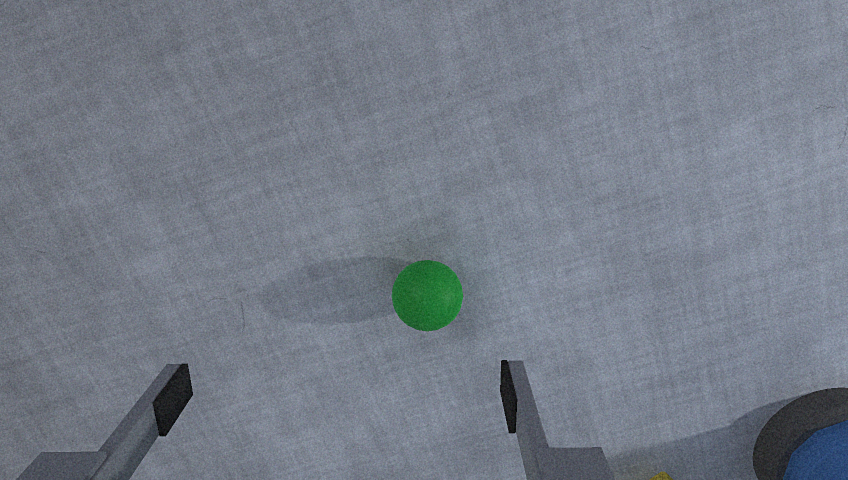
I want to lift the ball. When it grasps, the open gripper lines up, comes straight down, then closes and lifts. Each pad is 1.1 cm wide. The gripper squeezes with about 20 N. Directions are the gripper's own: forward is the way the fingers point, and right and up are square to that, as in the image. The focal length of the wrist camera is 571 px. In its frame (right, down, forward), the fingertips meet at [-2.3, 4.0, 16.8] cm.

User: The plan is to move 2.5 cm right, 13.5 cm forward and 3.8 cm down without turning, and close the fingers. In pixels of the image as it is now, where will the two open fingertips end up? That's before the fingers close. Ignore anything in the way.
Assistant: [344, 298] and [513, 297]

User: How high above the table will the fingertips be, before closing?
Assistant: 2.0 cm

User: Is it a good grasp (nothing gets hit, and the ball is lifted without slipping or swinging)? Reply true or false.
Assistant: true

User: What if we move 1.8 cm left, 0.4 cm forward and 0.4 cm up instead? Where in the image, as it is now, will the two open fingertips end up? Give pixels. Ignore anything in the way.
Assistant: [133, 360] and [438, 357]

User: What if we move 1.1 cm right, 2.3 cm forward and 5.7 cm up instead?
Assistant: [228, 171] and [533, 168]
